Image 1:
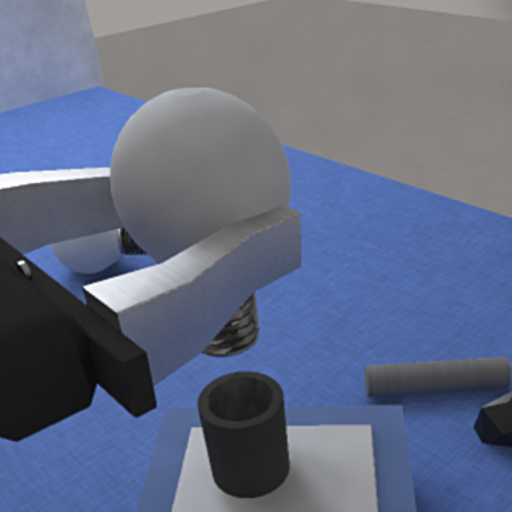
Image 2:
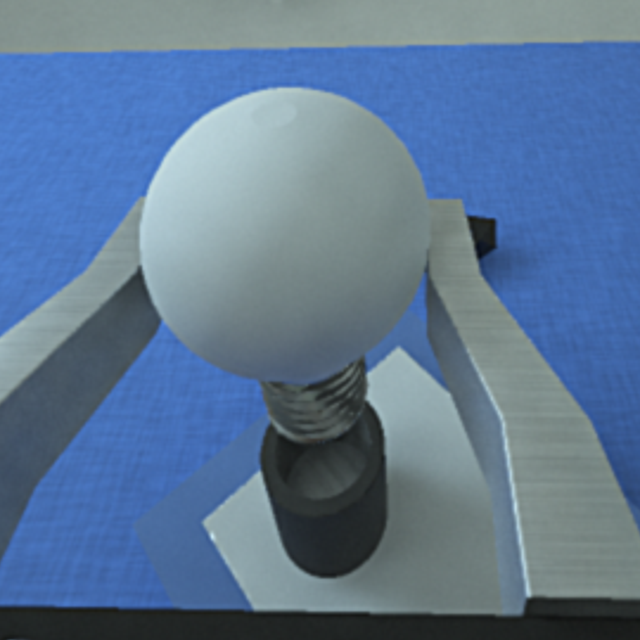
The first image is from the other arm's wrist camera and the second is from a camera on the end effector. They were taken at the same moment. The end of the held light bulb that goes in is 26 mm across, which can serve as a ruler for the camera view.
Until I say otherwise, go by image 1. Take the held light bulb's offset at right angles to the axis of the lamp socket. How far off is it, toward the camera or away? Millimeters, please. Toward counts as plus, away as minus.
+3.3 mm
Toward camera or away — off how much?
3.3 mm toward the camera.
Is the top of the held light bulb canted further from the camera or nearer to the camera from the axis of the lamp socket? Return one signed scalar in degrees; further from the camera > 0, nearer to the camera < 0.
1
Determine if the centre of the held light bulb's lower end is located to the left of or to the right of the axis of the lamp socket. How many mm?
2.0 mm left
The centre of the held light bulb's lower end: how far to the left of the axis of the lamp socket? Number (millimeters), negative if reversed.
2.0
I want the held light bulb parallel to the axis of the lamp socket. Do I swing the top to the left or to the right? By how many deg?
1 deg left
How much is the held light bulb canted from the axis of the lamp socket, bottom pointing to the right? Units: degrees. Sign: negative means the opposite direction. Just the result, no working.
-1
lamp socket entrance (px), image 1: (240, 398)
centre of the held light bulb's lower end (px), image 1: (225, 338)
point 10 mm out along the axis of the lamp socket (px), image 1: (237, 379)
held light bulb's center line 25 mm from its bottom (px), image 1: (216, 279)
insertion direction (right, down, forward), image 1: [0.04, 0.75, 0.66]
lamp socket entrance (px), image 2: (322, 445)
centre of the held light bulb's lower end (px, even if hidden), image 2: (317, 392)
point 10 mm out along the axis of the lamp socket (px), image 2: (320, 427)
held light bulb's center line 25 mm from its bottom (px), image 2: (307, 331)
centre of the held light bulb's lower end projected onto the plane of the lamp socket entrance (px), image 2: (327, 458)
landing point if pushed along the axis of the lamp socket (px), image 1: (236, 404)
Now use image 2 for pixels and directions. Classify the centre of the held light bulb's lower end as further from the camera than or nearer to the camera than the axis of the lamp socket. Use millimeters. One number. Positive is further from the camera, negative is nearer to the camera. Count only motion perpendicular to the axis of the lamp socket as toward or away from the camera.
-3.8
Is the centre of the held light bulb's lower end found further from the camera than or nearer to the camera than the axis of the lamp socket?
nearer
